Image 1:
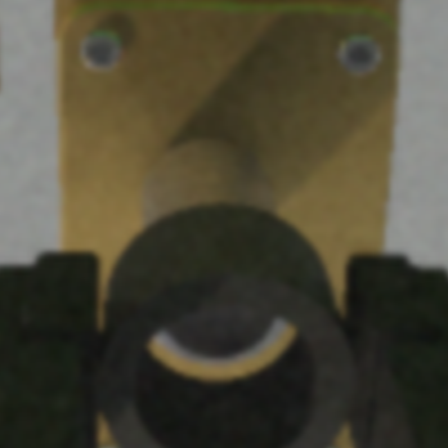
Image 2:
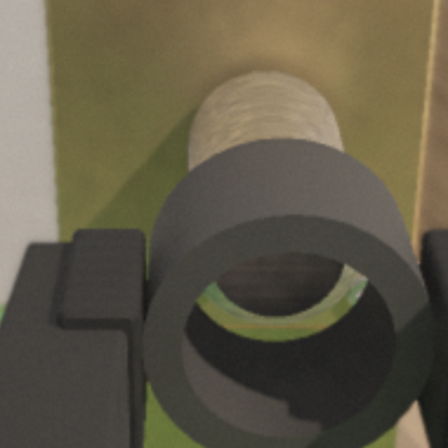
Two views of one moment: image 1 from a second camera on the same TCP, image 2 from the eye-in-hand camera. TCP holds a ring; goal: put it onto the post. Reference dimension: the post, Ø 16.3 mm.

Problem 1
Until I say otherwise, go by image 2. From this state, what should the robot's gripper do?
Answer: It's lined up and straight, so slide it straight on.
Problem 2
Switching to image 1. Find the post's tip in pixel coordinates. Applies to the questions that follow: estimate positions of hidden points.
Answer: (218, 306)
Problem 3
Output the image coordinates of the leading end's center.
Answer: (218, 307)
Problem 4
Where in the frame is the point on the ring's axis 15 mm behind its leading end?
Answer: (226, 383)
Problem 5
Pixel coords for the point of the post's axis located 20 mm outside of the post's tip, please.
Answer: (230, 412)
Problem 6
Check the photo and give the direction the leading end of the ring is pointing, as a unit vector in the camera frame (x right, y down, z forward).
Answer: [0.00, -0.51, 0.86]
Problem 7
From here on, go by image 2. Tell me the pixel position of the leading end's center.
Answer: (277, 258)
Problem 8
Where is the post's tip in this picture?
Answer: (277, 258)
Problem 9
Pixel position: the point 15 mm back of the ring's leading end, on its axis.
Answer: (287, 341)
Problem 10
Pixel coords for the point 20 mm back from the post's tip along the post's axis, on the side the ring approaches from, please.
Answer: (291, 372)
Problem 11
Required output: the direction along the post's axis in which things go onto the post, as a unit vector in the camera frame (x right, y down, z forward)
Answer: [0.00, -0.51, 0.86]
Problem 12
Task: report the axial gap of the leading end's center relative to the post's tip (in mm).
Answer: 0.2 mm
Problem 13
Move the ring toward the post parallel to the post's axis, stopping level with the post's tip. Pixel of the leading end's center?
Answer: (277, 258)
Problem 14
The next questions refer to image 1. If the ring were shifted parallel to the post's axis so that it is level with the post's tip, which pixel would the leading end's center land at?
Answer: (218, 306)
